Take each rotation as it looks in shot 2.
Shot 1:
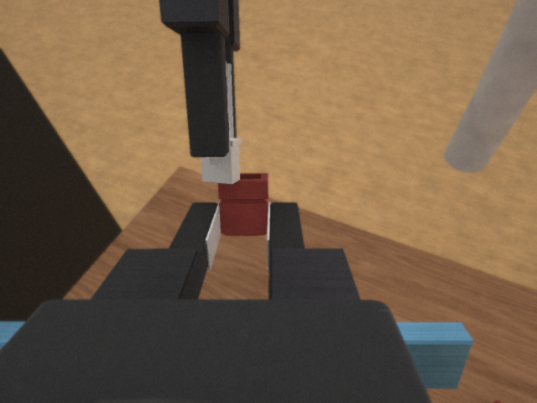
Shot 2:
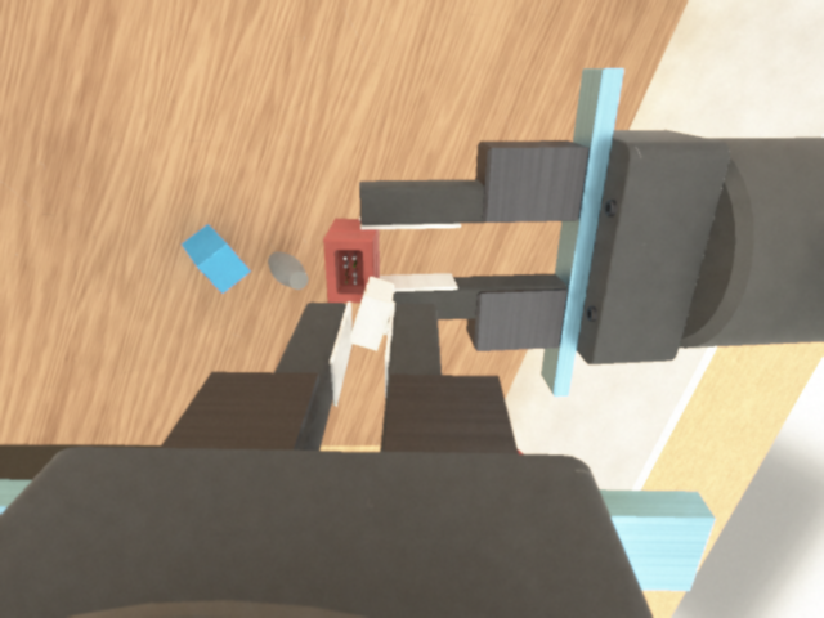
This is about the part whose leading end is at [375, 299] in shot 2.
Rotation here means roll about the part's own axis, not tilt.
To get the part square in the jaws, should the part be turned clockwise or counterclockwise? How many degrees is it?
counterclockwise, 18°
